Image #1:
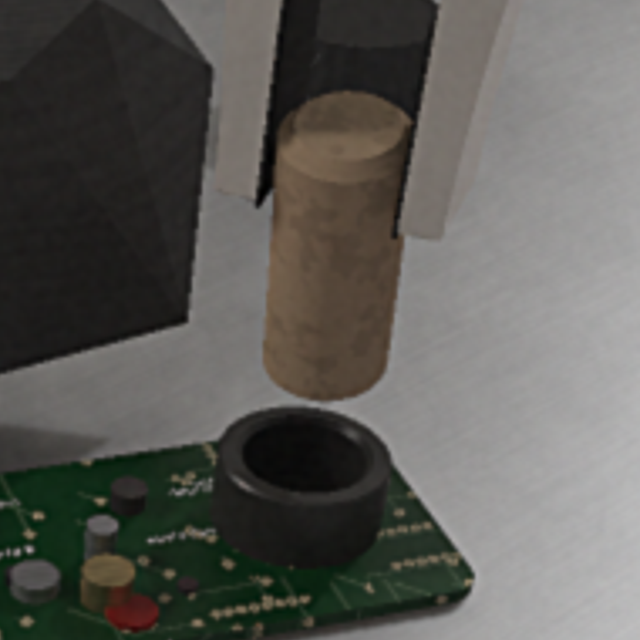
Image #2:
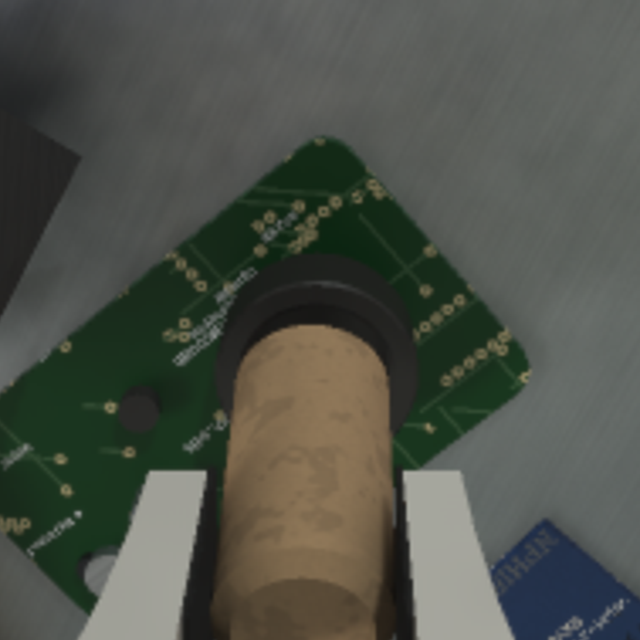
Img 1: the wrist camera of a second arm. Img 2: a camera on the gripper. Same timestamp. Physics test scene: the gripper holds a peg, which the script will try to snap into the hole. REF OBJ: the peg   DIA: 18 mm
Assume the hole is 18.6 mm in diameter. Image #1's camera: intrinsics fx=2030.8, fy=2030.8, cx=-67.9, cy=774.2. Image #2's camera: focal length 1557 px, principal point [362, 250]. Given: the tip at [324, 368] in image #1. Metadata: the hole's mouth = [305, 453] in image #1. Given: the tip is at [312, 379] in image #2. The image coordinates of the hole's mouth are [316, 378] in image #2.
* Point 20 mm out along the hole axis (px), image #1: [324, 335]
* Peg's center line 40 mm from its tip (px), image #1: [347, 139]
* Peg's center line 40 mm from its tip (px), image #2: [303, 617]
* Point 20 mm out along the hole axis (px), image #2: [314, 446]
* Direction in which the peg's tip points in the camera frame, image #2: [-0.01, -0.50, 0.87]
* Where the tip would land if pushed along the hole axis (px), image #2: [314, 343]
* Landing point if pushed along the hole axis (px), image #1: [312, 436]

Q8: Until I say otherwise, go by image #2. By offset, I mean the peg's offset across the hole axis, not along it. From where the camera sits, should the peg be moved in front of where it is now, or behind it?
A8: behind

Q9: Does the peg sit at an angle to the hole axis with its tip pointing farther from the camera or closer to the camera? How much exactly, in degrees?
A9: Closer, 12°

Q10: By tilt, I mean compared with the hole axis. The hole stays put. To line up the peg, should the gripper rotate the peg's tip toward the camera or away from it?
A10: Rotate the tip 12° away from the camera.

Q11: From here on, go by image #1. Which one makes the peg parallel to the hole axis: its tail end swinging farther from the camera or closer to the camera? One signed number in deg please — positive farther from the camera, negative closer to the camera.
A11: +12

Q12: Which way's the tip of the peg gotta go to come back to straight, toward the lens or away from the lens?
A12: Toward
